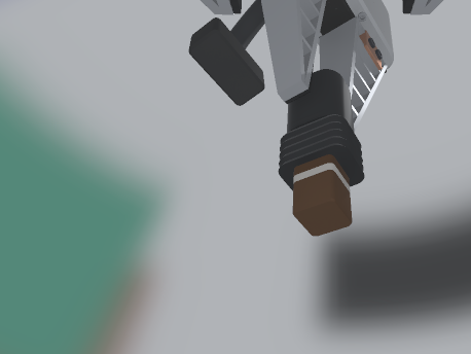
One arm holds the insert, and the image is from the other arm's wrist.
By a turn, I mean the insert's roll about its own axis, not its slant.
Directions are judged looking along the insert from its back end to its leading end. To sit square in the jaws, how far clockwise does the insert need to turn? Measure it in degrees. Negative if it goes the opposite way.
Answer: 6
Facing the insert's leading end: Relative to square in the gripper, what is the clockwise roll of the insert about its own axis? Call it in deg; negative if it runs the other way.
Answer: 6
